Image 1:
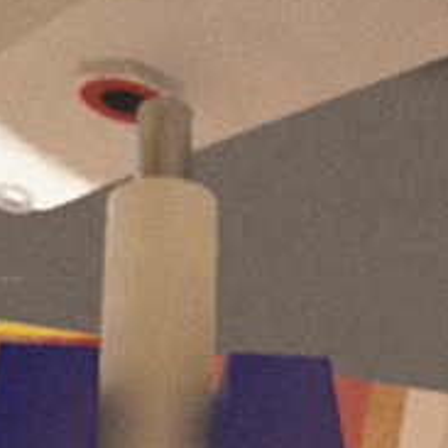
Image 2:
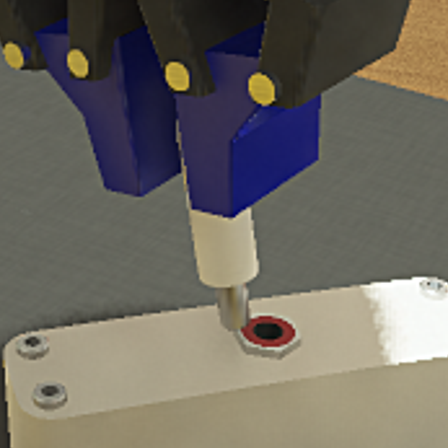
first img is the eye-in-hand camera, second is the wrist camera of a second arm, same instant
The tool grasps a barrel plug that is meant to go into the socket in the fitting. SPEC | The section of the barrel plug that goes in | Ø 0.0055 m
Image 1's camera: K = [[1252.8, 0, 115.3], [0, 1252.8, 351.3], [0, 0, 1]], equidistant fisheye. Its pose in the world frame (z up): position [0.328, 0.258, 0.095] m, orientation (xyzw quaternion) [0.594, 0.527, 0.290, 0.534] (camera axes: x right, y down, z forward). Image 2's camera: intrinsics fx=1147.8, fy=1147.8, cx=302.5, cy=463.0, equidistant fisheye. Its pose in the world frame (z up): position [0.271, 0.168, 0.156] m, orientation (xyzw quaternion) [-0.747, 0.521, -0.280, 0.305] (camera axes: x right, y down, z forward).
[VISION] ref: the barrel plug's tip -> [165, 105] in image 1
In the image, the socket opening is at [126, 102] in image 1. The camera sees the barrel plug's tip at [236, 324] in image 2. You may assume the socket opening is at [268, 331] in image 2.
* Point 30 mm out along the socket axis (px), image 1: [58, 376]
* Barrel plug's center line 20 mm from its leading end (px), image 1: [159, 289]
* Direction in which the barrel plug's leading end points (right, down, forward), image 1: [0.04, -0.94, 0.34]
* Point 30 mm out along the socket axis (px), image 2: [283, 185]
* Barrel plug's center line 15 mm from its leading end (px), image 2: [225, 252]
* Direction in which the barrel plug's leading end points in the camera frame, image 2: [0.09, 0.77, 0.63]
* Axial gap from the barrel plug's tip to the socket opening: 1.5 mm
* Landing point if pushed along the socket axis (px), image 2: [235, 331]
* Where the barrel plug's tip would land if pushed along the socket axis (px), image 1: [168, 92]

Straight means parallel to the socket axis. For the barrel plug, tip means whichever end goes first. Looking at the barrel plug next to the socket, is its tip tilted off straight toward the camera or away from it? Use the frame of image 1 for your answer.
Its tip is tilted off away from the camera.

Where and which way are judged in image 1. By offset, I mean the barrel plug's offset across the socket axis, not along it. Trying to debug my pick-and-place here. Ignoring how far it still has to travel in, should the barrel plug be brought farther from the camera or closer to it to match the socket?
Farther

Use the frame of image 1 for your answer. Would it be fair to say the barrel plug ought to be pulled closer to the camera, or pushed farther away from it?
pushed

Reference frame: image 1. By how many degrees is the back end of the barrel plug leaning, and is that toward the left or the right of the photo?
9.7°, toward the right.
